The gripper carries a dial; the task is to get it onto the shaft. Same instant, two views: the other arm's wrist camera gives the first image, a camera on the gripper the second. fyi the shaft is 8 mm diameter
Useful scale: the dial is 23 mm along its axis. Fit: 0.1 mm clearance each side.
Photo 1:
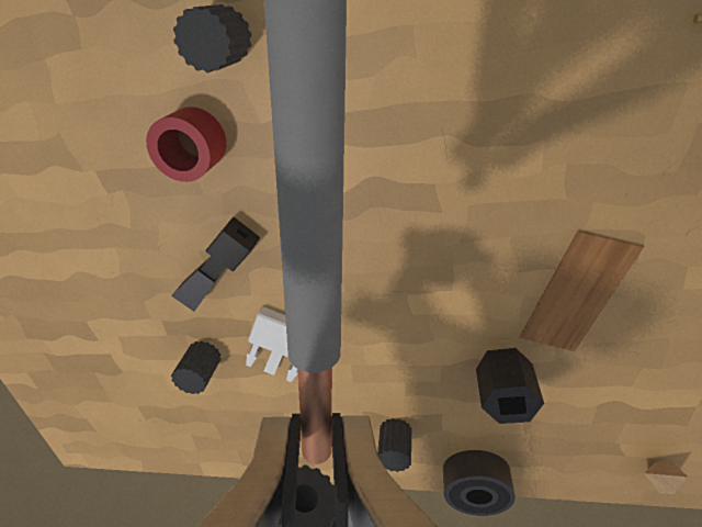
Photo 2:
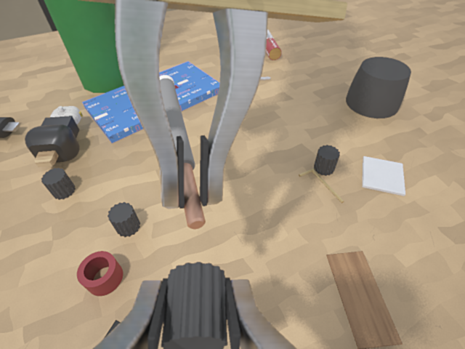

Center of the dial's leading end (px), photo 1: (304, 498)
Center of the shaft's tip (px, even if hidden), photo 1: (317, 452)
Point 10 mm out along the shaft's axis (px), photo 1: (317, 474)
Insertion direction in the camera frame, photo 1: [0.02, -0.86, -0.52]
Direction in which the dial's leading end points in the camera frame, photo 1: [0.24, -0.83, -0.50]
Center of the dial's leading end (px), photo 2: (196, 275)
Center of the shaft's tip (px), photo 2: (196, 225)
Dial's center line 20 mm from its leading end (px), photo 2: (195, 334)
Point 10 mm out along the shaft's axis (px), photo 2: (201, 245)
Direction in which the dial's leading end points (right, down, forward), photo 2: [-0.06, -0.71, 0.70]
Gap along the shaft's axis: 21.7 mm
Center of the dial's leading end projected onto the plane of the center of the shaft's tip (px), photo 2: (187, 226)
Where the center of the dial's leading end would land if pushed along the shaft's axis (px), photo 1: (301, 452)
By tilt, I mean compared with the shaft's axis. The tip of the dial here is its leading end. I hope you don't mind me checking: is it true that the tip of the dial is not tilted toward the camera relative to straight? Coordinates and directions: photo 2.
Yes
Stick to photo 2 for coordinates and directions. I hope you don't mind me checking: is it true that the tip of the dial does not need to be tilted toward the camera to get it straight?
No
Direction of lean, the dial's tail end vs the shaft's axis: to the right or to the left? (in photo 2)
Left
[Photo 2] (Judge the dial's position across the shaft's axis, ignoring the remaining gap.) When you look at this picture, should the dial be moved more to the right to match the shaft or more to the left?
right
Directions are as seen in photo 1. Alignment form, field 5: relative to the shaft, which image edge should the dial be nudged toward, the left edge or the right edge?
Right edge
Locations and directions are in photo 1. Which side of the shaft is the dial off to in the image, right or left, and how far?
Left, 4.0 mm
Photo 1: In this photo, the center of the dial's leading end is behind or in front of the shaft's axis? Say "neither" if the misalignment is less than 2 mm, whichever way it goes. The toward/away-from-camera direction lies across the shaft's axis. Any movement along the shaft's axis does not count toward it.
neither
